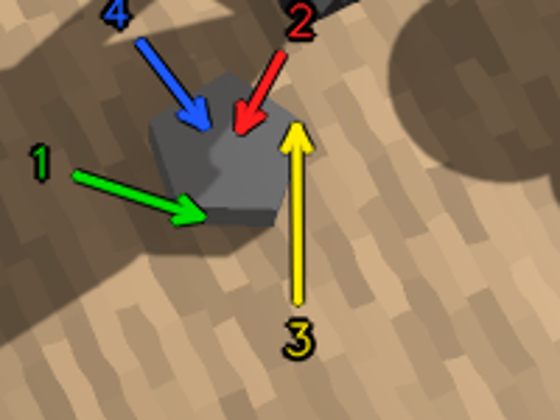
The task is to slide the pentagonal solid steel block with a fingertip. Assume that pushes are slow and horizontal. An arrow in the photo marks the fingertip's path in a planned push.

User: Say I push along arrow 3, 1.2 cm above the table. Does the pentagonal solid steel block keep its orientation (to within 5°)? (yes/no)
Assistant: no
